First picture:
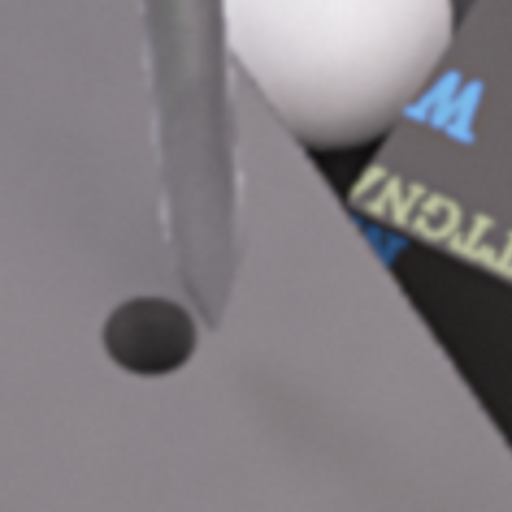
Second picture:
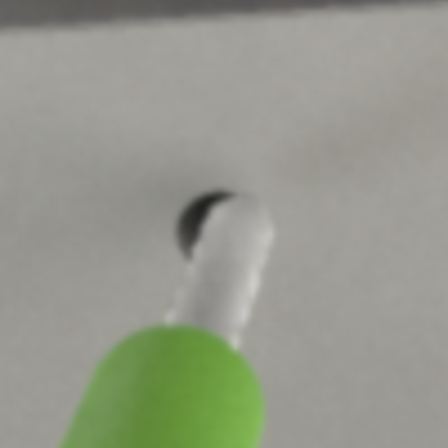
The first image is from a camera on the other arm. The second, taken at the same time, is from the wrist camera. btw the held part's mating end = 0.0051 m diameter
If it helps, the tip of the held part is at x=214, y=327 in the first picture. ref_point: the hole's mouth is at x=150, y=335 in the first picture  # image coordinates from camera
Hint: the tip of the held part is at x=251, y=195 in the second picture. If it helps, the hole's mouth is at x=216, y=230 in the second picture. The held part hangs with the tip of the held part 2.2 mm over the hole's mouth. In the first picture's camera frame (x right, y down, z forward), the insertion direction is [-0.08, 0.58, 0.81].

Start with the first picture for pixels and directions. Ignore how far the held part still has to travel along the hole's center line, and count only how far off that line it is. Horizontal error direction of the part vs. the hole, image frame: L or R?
R
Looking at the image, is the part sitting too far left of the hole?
No
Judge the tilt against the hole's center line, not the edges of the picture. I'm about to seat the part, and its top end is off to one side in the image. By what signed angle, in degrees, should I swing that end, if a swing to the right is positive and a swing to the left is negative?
8°
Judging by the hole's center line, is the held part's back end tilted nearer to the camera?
no
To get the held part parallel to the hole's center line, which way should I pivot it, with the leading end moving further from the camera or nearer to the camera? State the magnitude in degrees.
12° further
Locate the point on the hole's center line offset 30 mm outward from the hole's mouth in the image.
x=167, y=63
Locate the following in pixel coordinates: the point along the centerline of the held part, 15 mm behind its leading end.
x=197, y=162
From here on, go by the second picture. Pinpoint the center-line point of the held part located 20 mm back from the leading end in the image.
x=216, y=294
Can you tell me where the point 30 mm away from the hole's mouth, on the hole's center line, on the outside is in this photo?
x=265, y=386
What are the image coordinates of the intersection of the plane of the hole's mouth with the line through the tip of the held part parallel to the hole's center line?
x=248, y=185
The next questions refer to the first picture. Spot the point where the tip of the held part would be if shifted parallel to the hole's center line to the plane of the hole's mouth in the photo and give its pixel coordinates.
x=212, y=345
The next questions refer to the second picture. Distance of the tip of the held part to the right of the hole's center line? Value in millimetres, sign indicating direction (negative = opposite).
3.4
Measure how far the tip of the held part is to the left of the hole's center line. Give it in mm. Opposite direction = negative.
-3.4
